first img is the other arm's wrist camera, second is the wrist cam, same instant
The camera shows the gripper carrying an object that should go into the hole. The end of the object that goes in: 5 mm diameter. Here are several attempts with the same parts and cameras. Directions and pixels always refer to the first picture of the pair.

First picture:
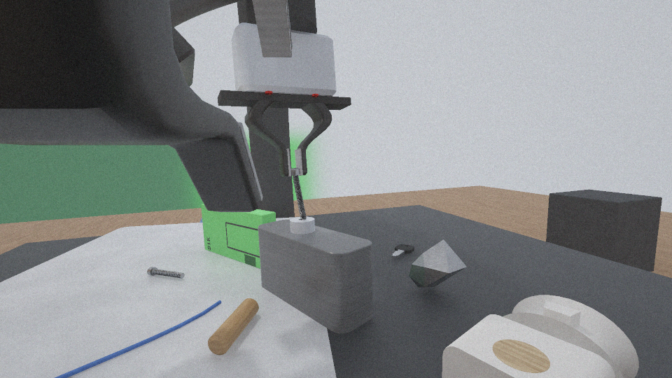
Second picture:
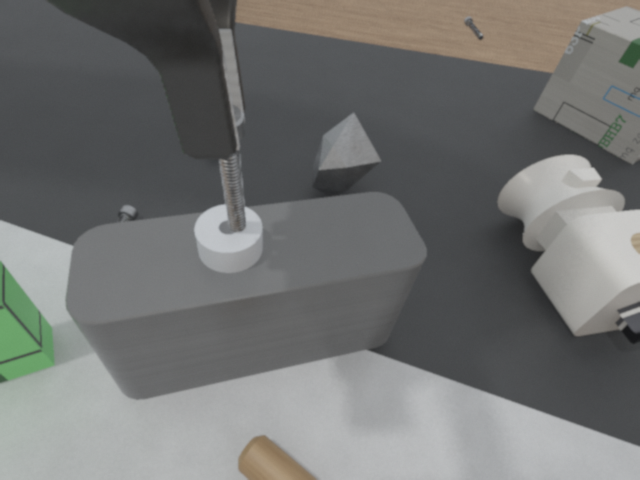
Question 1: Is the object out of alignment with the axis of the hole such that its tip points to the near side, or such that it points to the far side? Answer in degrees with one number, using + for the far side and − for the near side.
3
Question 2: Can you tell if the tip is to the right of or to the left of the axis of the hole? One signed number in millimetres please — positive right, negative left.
1.1
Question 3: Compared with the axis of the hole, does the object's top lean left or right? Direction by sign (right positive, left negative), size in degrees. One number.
-8
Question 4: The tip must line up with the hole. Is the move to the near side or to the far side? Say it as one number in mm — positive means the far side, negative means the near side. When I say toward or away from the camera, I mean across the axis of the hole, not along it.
2.2
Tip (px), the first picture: (303,219)
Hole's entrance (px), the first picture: (302,219)

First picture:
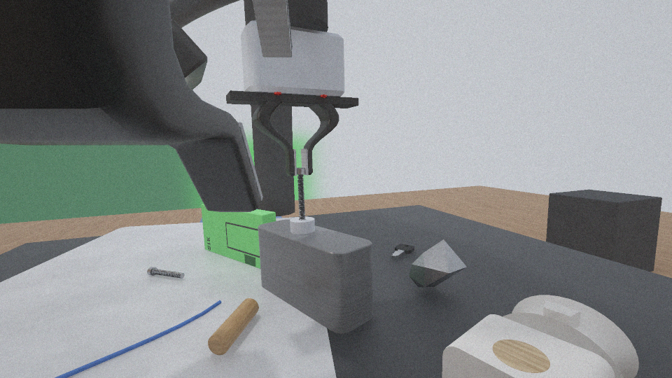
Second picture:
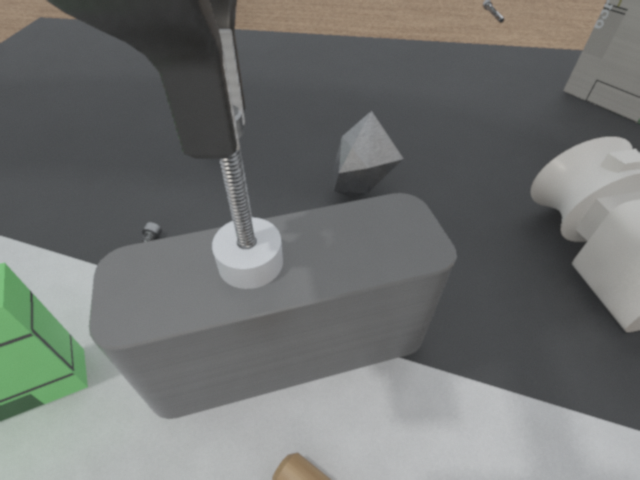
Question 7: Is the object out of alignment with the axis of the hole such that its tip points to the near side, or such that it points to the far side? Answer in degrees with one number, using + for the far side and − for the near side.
0
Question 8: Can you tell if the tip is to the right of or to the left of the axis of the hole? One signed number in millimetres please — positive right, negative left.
0.0
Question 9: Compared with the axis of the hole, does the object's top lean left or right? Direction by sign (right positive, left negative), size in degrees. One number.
0
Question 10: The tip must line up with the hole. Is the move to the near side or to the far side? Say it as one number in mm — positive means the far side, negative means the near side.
0.0
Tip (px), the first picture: (302,219)
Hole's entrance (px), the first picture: (302,219)
